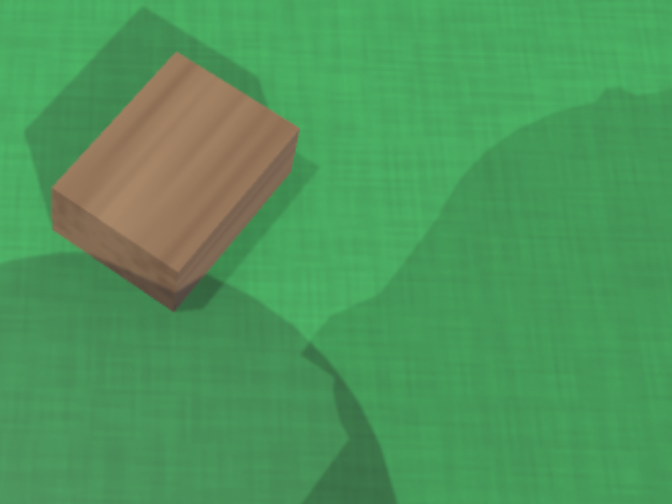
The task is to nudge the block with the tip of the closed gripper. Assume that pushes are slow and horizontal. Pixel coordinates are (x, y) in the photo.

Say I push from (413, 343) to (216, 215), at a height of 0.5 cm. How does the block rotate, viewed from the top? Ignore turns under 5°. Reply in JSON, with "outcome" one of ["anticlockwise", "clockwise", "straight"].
{"outcome": "straight"}
